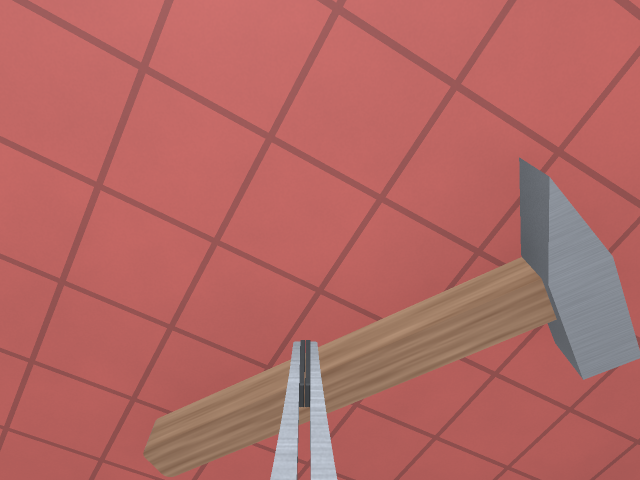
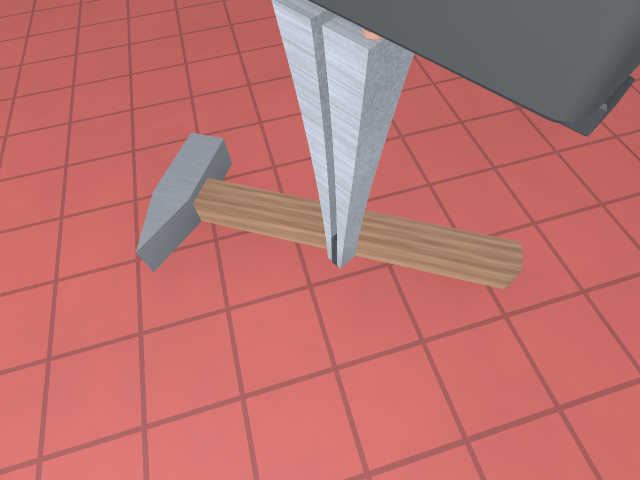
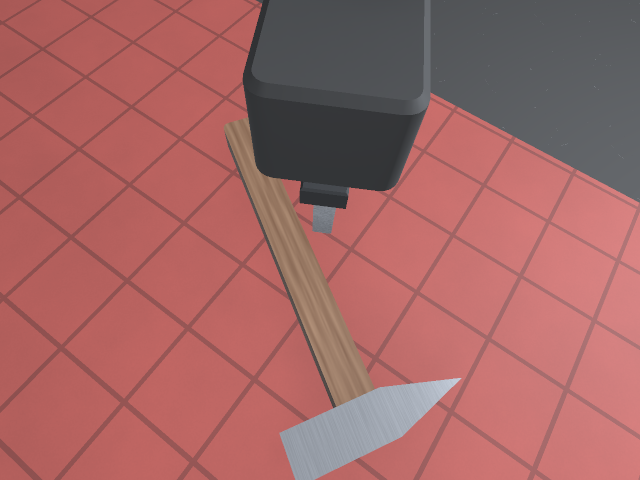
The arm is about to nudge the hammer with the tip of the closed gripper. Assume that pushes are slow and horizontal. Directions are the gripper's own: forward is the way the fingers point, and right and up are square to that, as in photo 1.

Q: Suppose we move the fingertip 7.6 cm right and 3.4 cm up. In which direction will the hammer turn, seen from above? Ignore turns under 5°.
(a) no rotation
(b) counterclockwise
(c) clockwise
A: a

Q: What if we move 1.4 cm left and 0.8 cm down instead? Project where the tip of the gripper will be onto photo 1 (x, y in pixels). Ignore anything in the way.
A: [266, 367]

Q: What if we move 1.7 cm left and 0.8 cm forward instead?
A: [260, 337]

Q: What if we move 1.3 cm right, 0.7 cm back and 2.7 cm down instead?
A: [338, 419]

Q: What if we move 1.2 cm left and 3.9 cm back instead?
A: [261, 439]

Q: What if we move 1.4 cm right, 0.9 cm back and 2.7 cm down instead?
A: [343, 423]
